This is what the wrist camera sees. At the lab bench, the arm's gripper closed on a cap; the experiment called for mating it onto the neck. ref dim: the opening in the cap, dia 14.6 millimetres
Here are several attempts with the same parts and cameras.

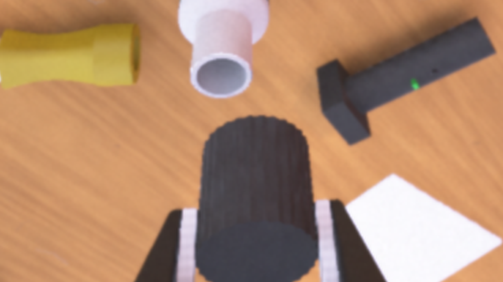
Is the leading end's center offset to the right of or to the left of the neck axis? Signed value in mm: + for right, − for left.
7
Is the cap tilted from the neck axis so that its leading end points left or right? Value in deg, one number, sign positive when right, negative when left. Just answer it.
0.2
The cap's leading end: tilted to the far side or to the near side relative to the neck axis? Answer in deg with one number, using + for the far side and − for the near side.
-0.3
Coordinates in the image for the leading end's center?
(256, 151)
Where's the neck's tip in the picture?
(221, 76)

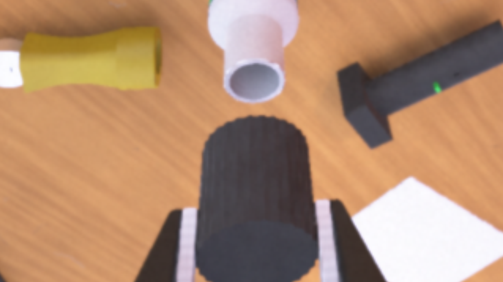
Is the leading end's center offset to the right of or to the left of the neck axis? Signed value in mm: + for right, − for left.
0
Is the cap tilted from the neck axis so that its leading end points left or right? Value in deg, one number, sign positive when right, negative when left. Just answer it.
0.0
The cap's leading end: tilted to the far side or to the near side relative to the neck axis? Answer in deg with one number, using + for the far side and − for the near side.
0.0
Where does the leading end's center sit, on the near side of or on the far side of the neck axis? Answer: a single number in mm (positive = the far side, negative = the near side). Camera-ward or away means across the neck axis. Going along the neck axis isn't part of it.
0
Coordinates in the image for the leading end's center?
(255, 151)
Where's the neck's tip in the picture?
(254, 81)

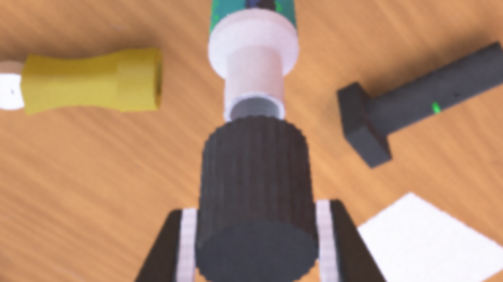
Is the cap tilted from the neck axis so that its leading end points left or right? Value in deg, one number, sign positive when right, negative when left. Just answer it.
0.0
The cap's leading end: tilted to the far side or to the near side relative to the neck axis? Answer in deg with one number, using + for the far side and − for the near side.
0.0
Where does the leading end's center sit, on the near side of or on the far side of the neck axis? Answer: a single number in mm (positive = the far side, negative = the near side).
-7
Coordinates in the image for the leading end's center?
(255, 151)
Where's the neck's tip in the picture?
(255, 114)

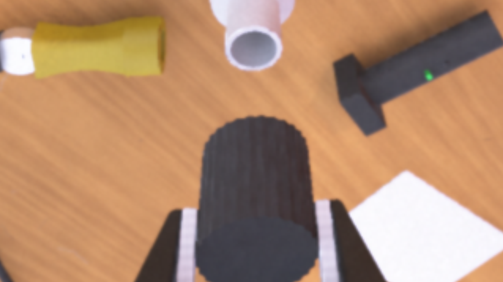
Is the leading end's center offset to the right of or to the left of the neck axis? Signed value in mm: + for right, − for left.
0
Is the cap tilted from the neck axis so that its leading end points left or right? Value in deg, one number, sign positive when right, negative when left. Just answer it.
0.0
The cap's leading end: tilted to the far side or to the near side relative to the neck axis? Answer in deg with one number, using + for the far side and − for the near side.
0.0
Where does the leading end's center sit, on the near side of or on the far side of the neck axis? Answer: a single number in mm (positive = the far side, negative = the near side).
0
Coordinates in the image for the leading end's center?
(255, 153)
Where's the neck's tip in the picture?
(253, 49)

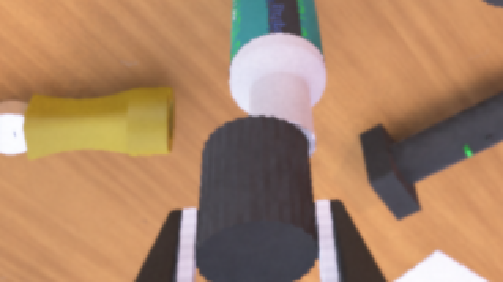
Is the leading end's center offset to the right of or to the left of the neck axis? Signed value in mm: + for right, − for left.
-5
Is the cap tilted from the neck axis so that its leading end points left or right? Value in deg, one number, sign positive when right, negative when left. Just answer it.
0.0
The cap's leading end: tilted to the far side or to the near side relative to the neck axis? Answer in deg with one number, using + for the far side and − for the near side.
-5.0
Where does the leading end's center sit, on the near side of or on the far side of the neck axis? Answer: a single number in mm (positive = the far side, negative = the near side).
-2
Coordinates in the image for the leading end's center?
(255, 151)
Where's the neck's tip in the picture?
(282, 147)

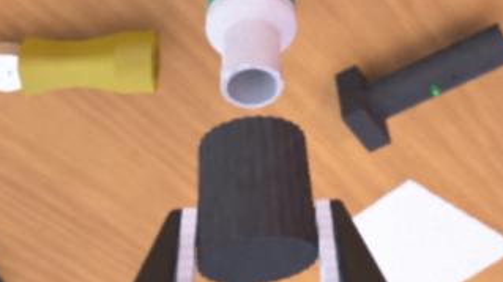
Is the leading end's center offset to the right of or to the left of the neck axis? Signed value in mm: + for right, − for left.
0
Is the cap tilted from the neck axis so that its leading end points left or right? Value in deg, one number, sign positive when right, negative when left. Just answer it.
-2.3
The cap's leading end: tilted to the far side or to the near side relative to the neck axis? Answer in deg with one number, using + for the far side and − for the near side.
-10.6
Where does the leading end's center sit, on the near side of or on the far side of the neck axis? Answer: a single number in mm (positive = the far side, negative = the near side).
-3
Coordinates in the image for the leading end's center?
(252, 144)
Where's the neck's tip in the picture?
(252, 87)

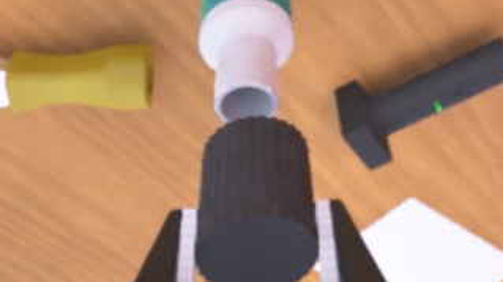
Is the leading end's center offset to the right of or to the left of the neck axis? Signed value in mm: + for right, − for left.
2
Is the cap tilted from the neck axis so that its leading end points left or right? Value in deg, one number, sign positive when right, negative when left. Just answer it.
0.1
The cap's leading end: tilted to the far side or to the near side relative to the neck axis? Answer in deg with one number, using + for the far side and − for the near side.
2.7
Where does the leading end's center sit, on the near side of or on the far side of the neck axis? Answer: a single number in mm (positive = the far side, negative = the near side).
1
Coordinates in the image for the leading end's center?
(256, 154)
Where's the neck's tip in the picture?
(246, 106)

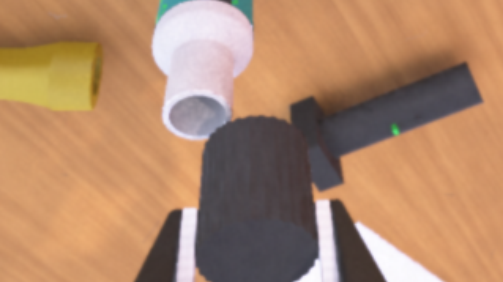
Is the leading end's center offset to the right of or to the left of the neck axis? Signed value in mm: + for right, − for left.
11
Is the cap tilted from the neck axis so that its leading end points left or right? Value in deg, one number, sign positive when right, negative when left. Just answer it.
0.0
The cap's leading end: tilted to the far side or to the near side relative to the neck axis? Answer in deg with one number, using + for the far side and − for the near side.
-0.4
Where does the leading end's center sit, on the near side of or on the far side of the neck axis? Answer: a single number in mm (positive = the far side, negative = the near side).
5
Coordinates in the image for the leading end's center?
(255, 152)
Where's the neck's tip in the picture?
(197, 116)
